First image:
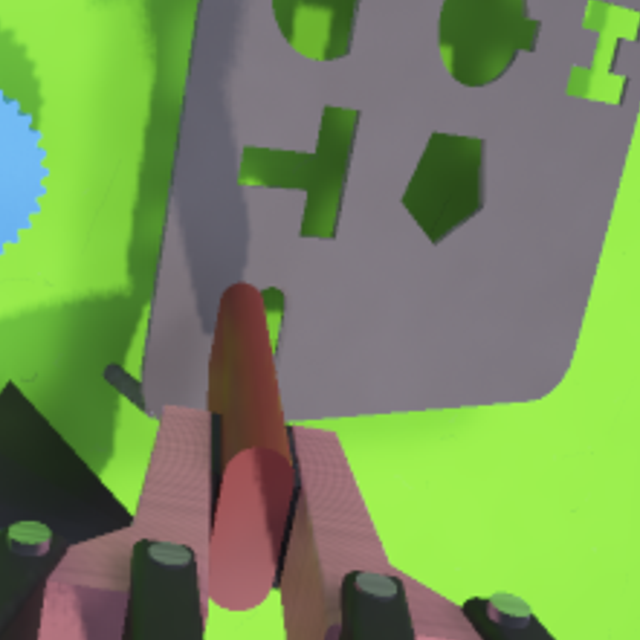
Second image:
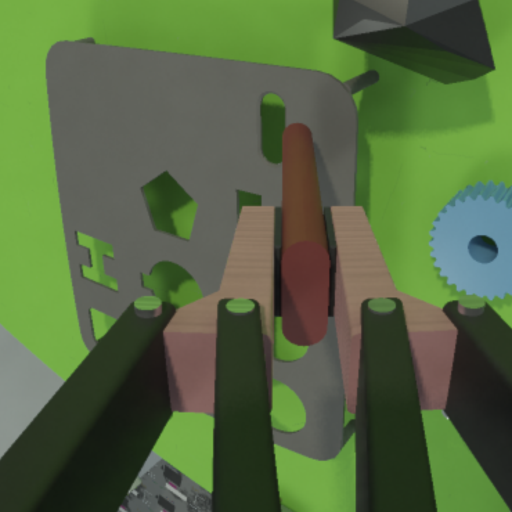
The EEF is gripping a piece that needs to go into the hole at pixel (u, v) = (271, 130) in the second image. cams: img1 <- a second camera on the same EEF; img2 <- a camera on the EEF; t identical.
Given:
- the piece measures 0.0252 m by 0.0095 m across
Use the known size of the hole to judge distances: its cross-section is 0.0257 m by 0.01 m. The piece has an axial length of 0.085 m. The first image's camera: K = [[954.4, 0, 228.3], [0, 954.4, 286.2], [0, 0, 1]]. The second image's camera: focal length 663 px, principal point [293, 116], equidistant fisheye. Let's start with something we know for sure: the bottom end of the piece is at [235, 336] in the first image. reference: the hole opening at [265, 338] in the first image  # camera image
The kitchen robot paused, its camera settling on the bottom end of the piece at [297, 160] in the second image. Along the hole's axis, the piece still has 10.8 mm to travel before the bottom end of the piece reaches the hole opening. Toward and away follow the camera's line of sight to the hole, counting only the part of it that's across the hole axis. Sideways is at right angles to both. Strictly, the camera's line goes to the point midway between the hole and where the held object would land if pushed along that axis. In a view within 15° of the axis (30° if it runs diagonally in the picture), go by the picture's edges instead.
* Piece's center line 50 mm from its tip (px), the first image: [241, 428]
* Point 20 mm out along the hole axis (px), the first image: [314, 368]
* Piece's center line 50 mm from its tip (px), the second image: [300, 225]
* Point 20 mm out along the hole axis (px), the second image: [238, 146]
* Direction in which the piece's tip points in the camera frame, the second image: [-0.01, -0.26, 0.96]
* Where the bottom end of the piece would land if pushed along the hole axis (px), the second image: [313, 150]
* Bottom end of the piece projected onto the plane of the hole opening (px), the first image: [210, 321]

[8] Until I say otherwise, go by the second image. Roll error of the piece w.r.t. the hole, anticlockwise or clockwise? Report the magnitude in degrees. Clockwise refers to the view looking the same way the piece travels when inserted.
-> 0 degrees

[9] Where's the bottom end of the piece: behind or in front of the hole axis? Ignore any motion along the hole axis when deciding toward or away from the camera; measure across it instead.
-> In front

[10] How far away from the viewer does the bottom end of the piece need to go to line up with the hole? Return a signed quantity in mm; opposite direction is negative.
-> 11.2

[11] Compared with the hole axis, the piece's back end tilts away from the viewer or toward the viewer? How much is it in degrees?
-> Toward, 27 degrees

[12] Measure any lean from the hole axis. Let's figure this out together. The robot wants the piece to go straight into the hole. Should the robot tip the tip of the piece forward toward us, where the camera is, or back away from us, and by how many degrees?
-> Forward toward us, 27 degrees.

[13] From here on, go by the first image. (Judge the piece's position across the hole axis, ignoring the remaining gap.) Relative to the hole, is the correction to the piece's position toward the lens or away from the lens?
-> Away from the lens

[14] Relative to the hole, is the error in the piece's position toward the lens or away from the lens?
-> Toward the lens
